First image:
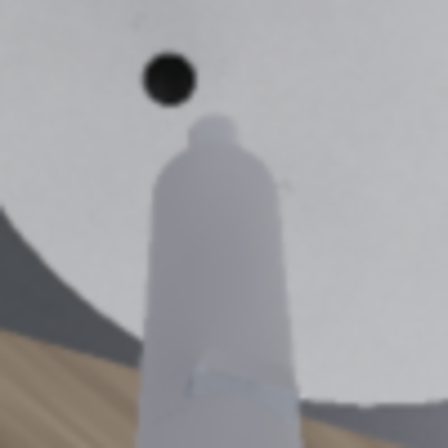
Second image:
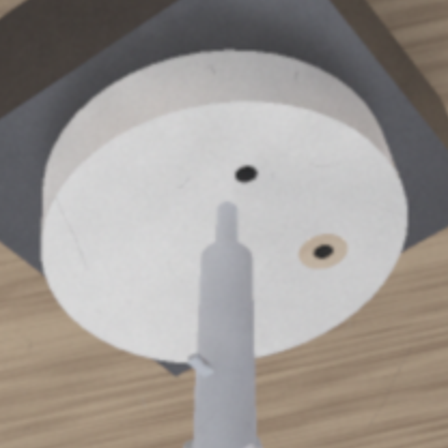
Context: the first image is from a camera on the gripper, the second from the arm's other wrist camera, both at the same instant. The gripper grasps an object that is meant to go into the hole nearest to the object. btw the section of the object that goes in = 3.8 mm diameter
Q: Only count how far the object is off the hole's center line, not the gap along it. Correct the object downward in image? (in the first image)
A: No

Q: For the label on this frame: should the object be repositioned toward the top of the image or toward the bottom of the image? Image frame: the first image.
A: Top

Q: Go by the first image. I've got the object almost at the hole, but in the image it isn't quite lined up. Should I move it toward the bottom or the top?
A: top

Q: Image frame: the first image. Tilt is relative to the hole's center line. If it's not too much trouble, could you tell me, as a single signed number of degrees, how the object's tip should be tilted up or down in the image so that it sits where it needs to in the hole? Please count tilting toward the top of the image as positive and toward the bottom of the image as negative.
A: -7.4°

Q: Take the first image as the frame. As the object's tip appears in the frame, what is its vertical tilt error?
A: Tip tilted up

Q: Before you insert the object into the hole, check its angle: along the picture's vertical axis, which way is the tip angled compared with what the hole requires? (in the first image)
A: Up

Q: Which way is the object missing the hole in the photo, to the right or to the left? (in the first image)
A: It's missing it to the right.

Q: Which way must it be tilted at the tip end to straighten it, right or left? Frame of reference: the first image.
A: right

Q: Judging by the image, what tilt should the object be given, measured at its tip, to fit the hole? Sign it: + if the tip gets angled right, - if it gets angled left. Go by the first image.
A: 2.4°

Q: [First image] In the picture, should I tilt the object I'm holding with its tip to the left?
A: No
